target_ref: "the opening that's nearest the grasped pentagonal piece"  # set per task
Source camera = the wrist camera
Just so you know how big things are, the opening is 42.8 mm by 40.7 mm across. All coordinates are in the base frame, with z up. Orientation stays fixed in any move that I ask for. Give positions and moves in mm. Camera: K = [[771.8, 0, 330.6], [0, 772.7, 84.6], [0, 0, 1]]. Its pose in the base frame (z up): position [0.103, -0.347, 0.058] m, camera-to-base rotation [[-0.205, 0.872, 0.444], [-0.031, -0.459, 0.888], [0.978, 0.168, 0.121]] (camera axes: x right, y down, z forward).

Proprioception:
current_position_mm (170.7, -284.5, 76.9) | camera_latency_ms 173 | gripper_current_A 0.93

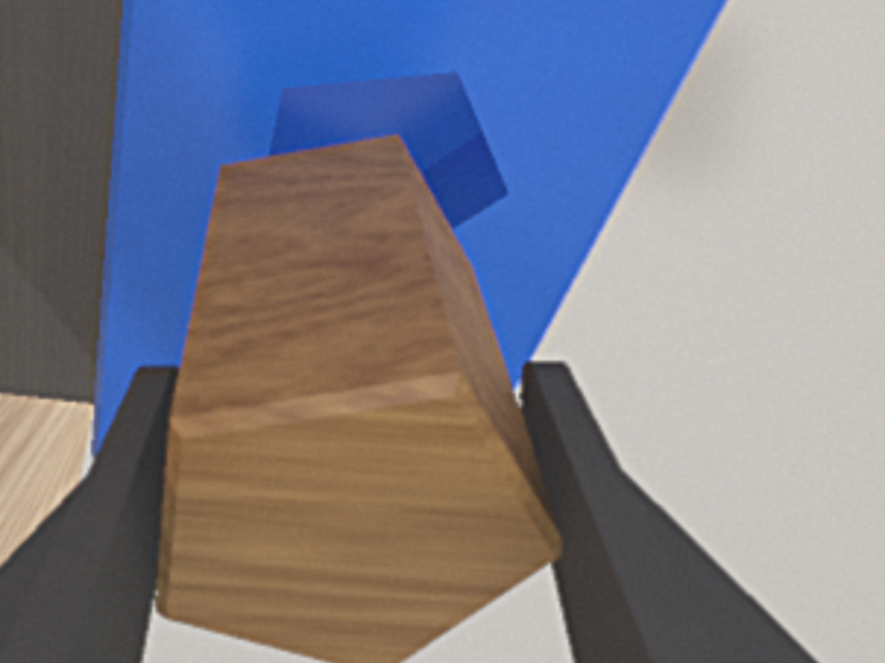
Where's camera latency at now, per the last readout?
173 ms
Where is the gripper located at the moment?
(170.7, -284.5, 76.9)
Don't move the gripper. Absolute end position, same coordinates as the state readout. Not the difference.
(170.7, -284.5, 76.9)
